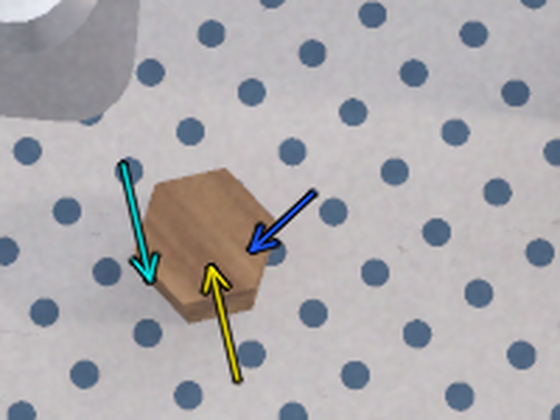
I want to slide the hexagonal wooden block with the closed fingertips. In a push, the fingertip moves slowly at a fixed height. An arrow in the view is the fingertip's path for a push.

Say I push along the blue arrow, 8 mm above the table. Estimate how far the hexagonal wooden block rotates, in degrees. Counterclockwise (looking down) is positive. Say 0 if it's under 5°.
-25
